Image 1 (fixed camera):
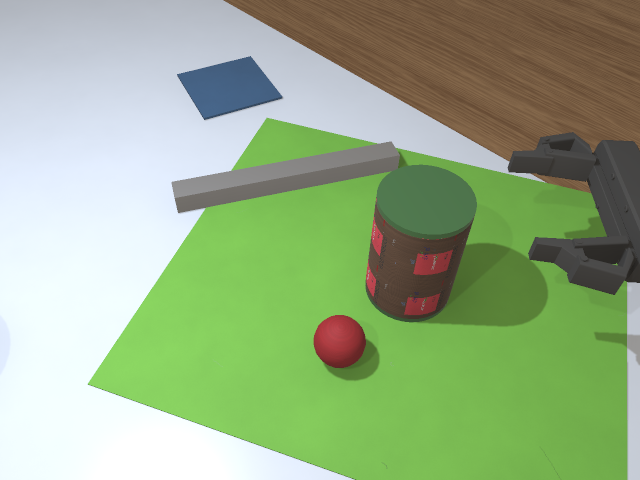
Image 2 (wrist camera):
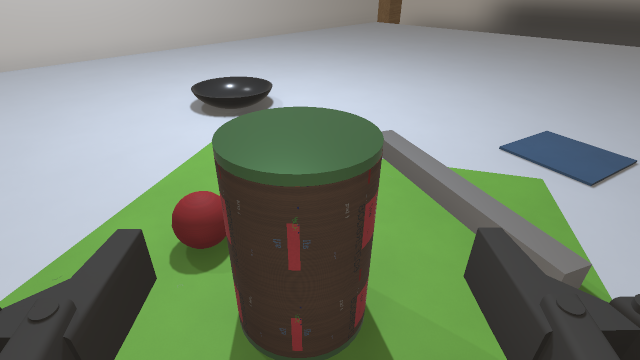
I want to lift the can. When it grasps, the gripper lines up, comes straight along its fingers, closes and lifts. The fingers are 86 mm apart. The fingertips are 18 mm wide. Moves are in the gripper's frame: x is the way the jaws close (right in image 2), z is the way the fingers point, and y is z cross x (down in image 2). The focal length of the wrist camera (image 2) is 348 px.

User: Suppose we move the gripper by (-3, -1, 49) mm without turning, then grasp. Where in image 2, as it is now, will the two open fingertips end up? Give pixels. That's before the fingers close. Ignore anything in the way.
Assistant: (191, 166) and (412, 166)

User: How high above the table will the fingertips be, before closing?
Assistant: 106 mm

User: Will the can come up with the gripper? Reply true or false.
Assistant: false
